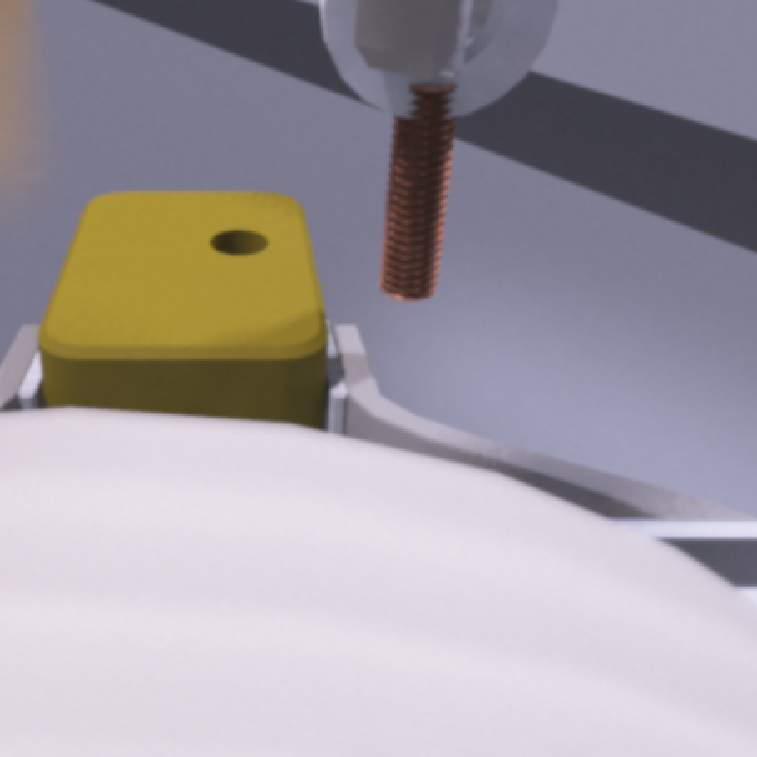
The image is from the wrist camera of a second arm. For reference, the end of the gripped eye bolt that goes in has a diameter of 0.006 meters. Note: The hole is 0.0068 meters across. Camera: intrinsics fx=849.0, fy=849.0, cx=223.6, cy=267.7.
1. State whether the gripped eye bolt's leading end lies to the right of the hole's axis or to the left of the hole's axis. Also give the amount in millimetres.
18.5 mm right
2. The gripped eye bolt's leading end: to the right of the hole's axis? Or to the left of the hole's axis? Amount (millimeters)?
18.5 mm right
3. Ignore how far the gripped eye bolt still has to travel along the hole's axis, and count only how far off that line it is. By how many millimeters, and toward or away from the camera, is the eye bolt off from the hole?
9.2 mm toward the camera.
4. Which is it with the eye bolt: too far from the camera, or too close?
Too close to the camera, 9.2 mm.
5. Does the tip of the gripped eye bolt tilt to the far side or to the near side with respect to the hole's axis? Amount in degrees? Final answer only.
0°
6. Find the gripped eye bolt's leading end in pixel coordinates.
(406, 288)
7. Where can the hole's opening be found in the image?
(238, 242)
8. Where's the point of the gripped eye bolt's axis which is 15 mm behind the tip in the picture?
(421, 150)
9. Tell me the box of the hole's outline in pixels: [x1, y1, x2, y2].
[209, 229, 268, 255]
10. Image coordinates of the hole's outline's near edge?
(235, 255)
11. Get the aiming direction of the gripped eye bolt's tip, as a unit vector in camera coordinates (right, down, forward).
[0.01, 0.89, 0.46]
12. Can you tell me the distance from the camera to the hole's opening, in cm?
9.8 cm
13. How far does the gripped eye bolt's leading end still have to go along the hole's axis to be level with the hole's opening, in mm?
0.2 mm
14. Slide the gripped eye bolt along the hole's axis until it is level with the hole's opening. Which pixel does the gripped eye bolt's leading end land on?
(406, 290)
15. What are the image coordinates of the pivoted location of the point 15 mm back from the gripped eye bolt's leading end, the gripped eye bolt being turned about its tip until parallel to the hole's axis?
(422, 150)
